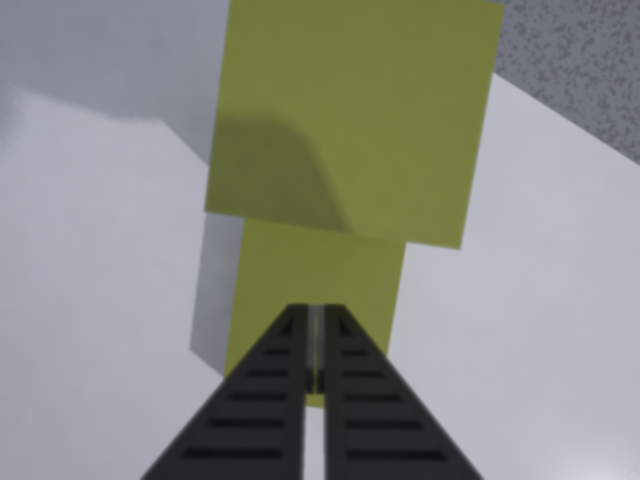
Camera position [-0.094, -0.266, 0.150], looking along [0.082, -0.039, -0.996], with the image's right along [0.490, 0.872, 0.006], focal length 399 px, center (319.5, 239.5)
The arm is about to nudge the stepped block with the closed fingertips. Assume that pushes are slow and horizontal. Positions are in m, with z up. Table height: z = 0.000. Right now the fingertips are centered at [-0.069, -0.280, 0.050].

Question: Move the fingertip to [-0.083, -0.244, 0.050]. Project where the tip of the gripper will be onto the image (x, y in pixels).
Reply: [414, 199]

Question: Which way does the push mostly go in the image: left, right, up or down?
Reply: up

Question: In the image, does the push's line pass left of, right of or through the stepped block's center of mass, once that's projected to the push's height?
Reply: Right of it

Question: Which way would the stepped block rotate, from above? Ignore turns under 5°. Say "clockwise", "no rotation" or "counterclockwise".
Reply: counterclockwise

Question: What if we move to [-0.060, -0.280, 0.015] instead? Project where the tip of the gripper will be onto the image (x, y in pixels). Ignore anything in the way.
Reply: [329, 311]

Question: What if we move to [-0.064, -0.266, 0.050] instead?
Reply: [373, 305]

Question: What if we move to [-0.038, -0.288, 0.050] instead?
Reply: [349, 431]

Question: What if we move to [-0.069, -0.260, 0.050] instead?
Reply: [385, 278]

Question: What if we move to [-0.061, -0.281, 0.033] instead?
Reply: [326, 324]

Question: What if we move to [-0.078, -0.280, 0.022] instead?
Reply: [302, 269]

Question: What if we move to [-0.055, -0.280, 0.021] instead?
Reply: [336, 327]

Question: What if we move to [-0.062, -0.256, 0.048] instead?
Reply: [411, 294]
